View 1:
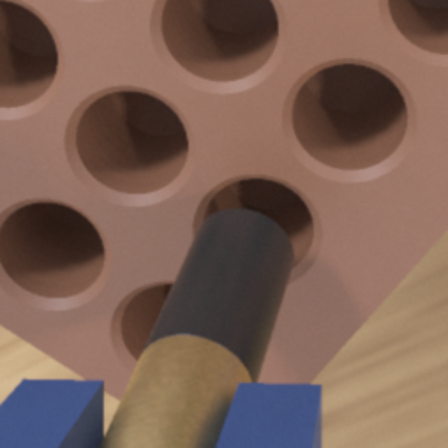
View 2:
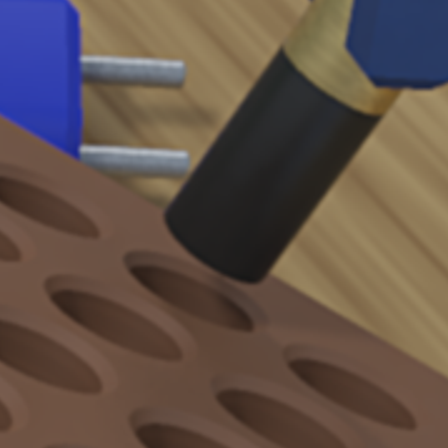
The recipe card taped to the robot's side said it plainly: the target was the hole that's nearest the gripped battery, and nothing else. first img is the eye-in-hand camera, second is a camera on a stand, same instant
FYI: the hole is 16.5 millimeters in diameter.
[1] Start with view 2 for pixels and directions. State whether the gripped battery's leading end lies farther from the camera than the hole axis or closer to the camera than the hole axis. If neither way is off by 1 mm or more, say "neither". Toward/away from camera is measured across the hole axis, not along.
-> Closer
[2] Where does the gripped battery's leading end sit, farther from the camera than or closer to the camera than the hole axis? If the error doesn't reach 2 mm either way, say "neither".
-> neither
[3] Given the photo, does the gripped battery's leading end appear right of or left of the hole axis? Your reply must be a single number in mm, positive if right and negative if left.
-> -0.5
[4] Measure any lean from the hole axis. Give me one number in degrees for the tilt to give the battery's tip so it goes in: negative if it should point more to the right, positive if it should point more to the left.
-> -9°
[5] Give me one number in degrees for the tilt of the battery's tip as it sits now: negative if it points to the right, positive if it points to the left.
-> +9°
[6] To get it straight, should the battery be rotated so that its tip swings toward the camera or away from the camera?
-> Toward the camera
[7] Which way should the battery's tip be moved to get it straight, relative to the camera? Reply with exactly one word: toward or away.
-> toward
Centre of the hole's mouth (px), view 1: (257, 233)
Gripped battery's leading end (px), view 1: (244, 249)
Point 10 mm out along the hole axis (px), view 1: (248, 271)
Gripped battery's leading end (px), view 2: (212, 247)
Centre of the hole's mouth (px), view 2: (196, 290)
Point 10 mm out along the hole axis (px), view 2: (233, 216)
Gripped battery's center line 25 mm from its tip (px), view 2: (335, 76)
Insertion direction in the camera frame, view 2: [-0.36, 0.83, 0.42]
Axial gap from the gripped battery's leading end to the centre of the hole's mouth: 6.0 mm
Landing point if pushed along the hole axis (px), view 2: (190, 291)
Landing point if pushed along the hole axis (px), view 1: (250, 227)
